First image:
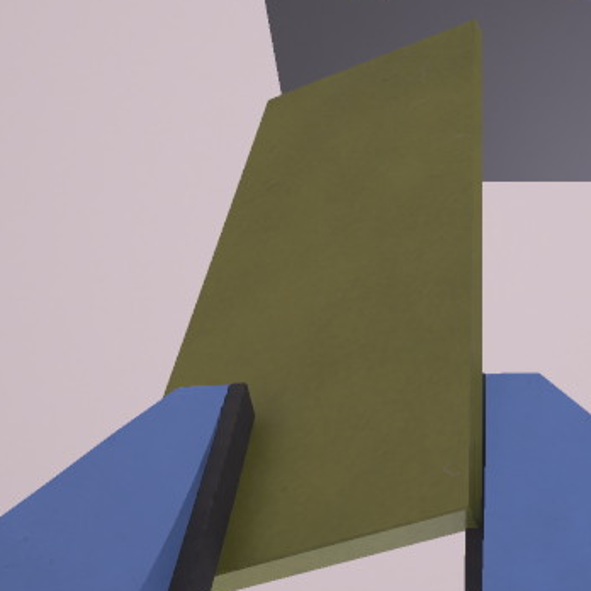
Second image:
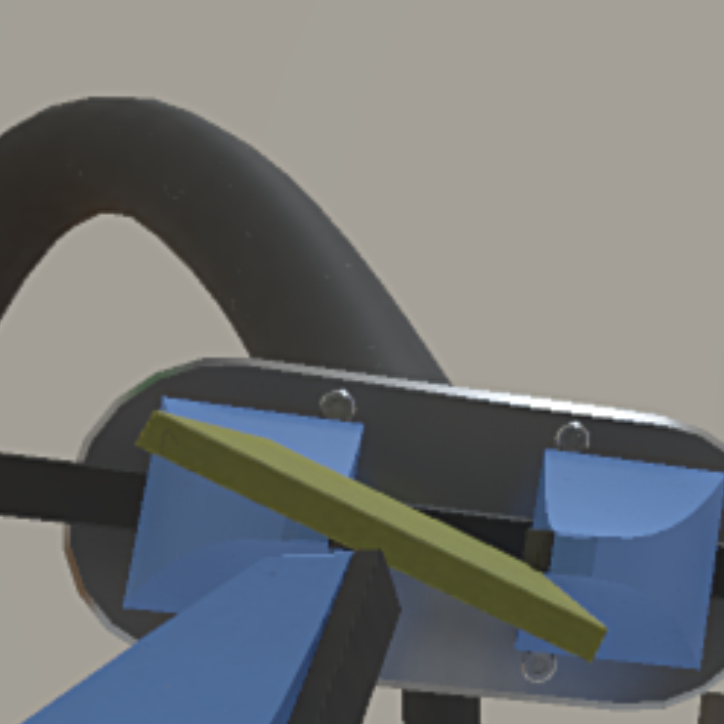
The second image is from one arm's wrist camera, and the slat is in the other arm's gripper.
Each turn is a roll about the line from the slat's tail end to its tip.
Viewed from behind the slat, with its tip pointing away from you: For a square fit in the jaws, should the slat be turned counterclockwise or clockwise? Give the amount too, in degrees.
Clockwise, 19°
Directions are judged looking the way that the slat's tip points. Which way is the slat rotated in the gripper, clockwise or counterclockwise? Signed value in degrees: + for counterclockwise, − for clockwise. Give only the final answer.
19
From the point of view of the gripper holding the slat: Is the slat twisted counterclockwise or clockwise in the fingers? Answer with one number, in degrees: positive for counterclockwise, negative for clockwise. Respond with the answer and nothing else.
19
